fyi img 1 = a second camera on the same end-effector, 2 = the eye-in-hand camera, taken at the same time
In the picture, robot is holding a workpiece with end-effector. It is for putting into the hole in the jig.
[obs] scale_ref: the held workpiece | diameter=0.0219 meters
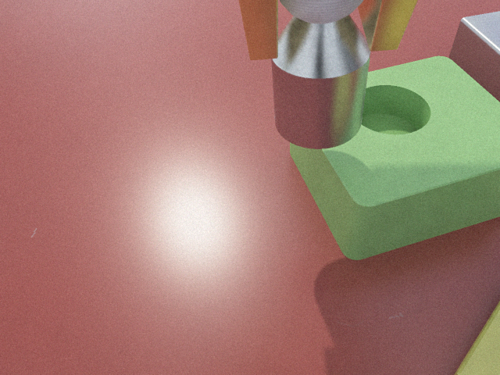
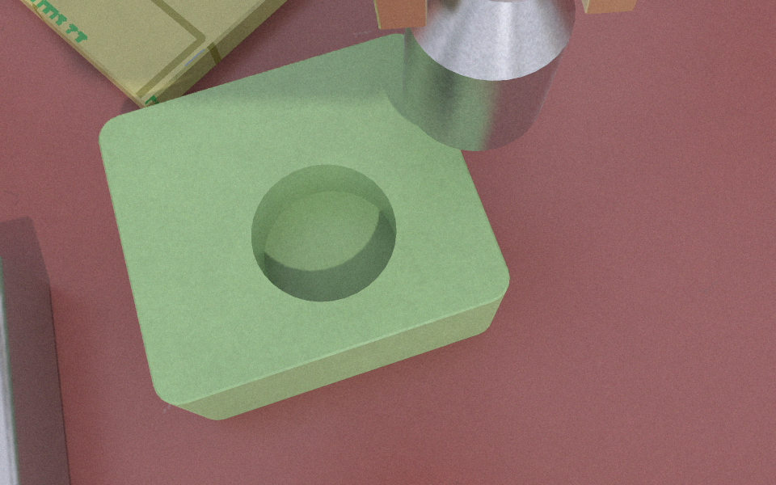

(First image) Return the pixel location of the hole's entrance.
(389, 108)
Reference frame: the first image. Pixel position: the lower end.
(317, 120)
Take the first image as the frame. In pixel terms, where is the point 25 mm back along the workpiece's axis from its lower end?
(320, 30)
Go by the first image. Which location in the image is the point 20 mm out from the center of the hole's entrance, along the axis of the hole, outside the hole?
(403, 49)
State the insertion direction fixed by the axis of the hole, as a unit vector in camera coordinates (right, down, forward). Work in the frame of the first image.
[0.05, 0.66, 0.75]
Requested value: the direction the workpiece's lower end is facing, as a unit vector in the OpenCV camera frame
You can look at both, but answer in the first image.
[0.08, 0.66, 0.75]
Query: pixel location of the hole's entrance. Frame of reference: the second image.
(323, 231)
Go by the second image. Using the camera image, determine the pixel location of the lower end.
(472, 88)
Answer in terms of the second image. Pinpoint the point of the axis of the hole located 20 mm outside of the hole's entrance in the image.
(307, 182)
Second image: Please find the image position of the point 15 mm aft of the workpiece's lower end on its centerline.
(485, 31)
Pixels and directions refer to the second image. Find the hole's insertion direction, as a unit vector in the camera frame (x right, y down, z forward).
[0.03, 0.32, 0.95]
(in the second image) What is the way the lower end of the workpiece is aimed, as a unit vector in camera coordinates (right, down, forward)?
[0.00, 0.32, 0.95]
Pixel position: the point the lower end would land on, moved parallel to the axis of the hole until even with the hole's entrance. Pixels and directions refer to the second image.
(467, 124)
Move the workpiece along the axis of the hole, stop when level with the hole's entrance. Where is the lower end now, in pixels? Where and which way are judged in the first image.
(315, 154)
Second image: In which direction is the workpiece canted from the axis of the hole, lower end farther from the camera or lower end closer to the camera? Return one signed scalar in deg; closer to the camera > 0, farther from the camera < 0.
0
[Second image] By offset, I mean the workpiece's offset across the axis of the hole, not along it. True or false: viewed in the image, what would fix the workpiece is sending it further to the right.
False
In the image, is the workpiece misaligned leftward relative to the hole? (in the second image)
No
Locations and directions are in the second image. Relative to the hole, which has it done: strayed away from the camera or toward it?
away
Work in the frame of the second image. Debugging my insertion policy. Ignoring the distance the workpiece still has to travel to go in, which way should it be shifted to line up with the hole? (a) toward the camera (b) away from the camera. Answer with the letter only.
a
